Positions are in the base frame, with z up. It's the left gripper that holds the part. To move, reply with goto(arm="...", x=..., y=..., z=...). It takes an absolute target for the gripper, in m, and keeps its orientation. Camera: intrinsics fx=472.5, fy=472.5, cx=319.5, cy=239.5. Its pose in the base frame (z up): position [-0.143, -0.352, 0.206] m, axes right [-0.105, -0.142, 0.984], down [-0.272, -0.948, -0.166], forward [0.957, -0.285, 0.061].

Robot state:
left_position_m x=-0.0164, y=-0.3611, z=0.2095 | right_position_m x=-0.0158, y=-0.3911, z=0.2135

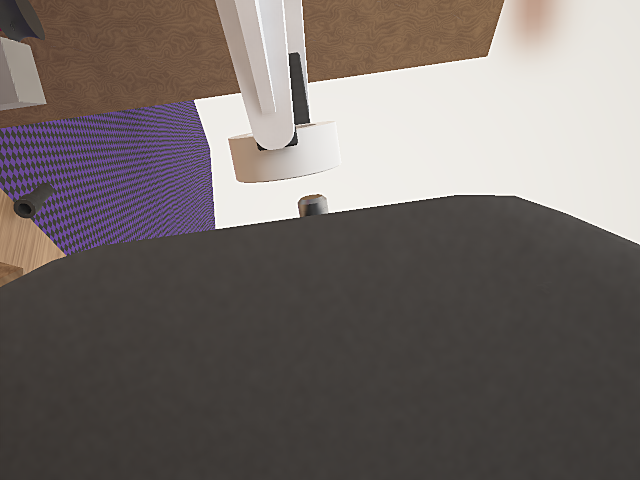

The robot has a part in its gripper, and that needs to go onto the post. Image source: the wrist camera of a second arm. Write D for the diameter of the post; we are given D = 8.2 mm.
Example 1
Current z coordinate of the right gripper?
0.2135
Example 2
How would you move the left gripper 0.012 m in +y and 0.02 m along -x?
goto(arm="left", x=-0.0364, y=-0.3491, z=0.2095)
